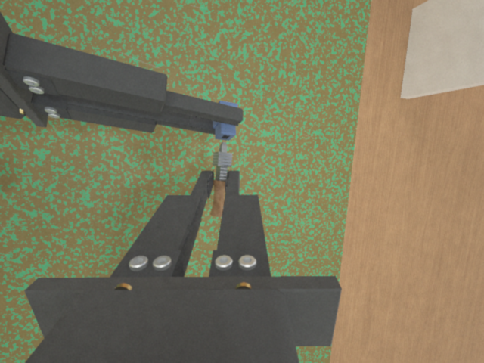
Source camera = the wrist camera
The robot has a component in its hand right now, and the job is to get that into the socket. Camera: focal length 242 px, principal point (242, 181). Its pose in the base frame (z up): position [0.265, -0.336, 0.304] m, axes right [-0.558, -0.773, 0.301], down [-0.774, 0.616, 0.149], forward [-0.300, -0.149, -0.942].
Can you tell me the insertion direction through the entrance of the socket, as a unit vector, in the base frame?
[0.74, -0.61, -0.27]
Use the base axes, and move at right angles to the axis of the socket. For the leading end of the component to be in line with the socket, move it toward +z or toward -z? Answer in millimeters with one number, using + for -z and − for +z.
-5.3
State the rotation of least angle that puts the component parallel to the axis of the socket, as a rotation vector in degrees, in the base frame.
[8, 8, 3]
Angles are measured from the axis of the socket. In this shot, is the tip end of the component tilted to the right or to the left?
It's tilted to the right.
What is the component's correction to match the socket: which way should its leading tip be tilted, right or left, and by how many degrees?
Left, 6 degrees
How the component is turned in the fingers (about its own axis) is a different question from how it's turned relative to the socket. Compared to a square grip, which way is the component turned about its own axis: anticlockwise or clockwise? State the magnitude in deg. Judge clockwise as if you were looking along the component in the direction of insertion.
Unclear from this view: probably between 29° clockwise and 23° anticlockwise. I'd look again from closer, or from another side.
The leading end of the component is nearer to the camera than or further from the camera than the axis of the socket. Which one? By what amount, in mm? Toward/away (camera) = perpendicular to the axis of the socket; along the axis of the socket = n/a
Hard to tell from this view: somewhere between 4.0 mm further and 15.0 mm further. I'd look again from closer, or from another side.
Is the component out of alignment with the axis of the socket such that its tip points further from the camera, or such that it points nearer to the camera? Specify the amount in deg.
nearer, 10°
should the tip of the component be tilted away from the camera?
yes
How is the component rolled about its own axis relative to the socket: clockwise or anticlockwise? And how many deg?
Unclear from this view: somewhere between 33° clockwise and 19° anticlockwise. A closer look or another angle would help.
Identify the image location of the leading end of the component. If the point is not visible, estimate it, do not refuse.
(223, 142)
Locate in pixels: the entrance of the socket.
(225, 137)
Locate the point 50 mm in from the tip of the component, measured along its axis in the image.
(218, 206)
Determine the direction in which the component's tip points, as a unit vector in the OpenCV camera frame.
[0.09, -0.99, -0.04]
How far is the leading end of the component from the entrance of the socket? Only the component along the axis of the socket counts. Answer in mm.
2.5 mm
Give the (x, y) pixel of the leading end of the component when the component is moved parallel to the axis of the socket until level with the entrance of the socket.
(223, 139)
